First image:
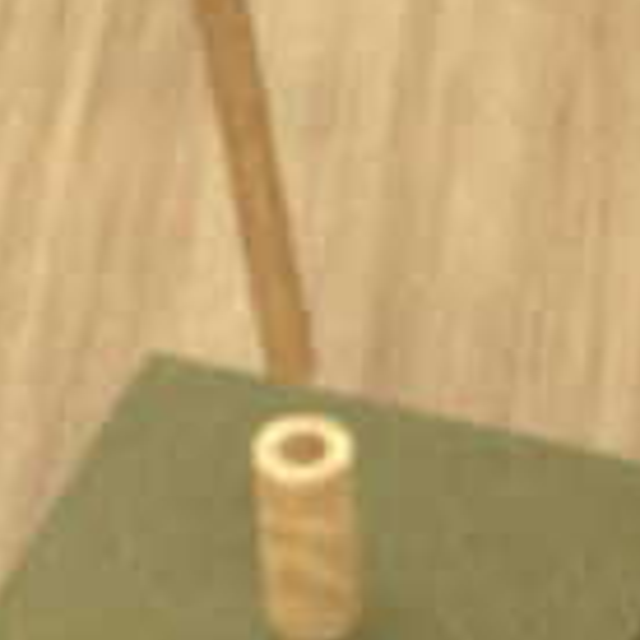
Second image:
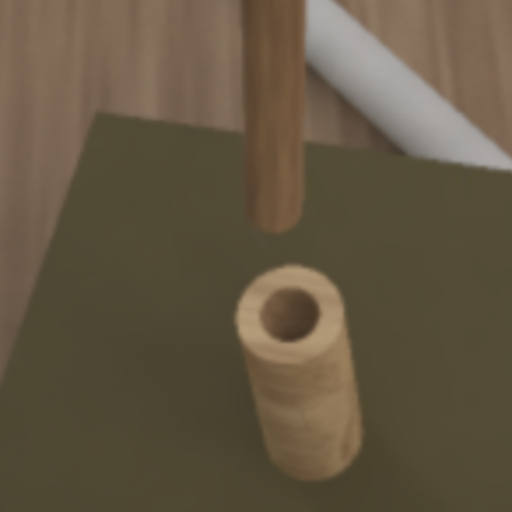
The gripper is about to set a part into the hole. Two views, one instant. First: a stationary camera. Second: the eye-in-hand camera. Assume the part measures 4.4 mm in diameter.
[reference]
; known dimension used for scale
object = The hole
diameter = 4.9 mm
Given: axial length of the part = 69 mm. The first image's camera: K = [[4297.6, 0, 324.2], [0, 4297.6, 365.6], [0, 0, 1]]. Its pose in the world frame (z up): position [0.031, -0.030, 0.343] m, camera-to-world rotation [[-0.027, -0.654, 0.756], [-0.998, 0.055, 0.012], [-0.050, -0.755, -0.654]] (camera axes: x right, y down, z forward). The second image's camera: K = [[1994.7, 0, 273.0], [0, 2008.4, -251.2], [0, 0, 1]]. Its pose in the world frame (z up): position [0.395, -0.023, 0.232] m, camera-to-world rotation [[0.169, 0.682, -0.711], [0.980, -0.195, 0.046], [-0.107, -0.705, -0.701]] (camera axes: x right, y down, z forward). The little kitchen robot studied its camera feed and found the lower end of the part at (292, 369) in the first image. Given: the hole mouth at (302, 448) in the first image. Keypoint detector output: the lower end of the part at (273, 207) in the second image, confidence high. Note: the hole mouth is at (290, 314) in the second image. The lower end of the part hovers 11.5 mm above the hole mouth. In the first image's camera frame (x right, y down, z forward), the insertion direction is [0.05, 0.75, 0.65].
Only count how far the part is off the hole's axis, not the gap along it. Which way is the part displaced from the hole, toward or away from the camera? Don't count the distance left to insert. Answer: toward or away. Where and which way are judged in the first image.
toward
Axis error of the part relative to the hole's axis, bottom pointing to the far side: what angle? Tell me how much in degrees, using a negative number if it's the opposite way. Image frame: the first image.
-4
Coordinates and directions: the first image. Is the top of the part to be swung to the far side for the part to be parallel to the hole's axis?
No
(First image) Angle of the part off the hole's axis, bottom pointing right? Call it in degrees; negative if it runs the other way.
6
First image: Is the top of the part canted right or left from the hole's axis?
Left
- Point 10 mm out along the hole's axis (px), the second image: (276, 247)
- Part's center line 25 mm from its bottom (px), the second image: (273, 16)
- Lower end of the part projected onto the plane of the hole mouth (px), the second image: (288, 285)
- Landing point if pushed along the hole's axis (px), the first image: (299, 468)
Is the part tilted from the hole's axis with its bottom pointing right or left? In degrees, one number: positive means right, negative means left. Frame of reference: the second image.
-6
